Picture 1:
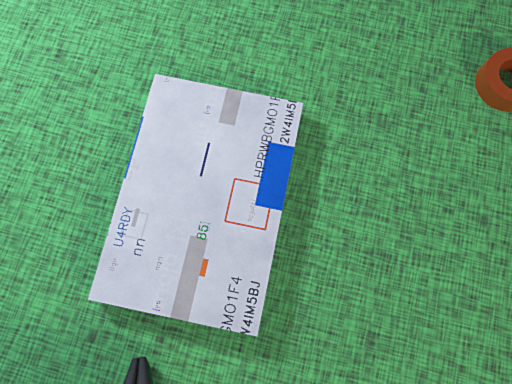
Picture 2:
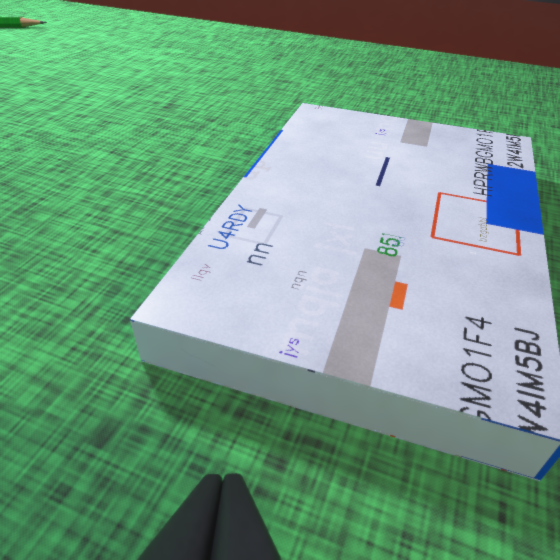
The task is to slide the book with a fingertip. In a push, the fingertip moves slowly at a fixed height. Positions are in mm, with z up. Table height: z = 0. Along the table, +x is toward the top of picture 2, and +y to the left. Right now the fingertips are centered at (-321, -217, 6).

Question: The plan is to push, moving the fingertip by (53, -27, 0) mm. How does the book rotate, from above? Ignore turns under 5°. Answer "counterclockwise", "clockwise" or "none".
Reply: none
